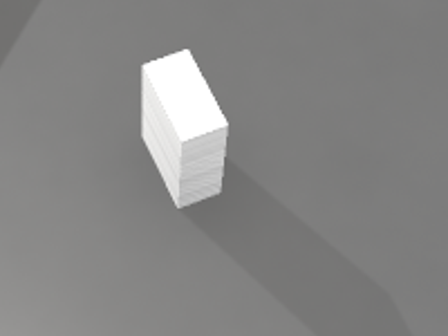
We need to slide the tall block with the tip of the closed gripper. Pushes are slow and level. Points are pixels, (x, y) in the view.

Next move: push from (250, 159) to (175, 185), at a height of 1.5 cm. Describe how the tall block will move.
It slides, and turns clockwise by about 50° (seen from above).
